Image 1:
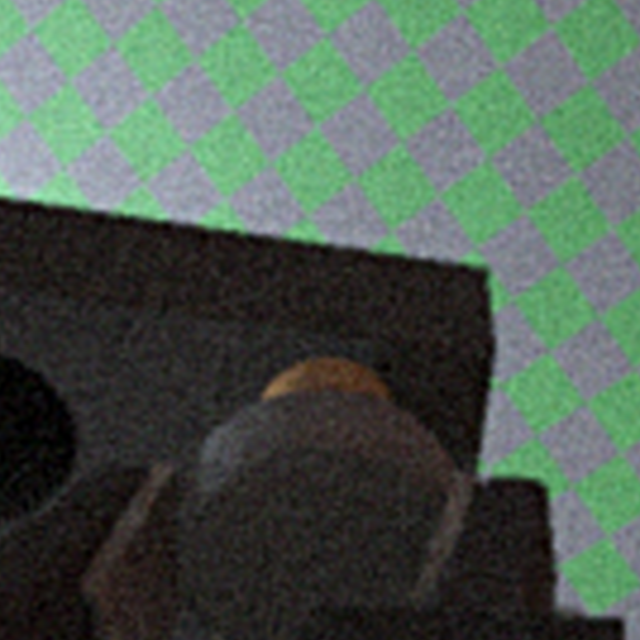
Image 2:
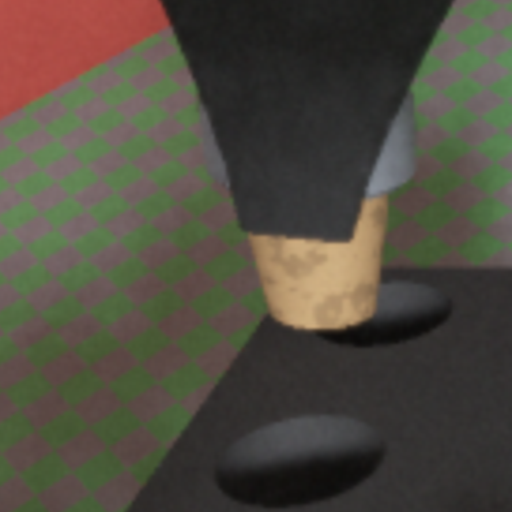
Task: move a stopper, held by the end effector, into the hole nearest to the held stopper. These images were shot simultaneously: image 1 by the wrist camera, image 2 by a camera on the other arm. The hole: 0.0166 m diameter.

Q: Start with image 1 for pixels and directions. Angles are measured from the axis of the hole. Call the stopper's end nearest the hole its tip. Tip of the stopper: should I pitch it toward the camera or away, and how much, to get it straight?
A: Away, 7°

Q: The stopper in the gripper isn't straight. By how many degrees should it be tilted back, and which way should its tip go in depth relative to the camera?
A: 7°, tip away from the camera

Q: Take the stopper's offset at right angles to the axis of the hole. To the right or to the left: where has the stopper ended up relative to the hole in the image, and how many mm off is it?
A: To the left, 1.7 mm
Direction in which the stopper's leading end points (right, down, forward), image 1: [-0.14, -0.47, 0.87]
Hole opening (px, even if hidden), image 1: (335, 482)
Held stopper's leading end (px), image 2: (322, 306)
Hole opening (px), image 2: (382, 313)
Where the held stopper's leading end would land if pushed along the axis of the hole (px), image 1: (329, 414)
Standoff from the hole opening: 1.6 mm

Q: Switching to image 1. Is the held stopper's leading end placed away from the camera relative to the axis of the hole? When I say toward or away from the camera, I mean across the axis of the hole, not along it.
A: No
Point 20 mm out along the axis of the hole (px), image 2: (349, 147)
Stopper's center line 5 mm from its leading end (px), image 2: (319, 266)
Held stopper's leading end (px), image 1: (328, 420)
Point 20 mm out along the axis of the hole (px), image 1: (320, 571)
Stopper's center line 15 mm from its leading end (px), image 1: (324, 501)

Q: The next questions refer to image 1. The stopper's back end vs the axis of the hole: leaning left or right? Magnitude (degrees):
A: 4° right

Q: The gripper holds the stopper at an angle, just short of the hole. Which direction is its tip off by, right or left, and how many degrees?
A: Left, 4 degrees
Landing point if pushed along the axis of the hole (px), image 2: (325, 318)
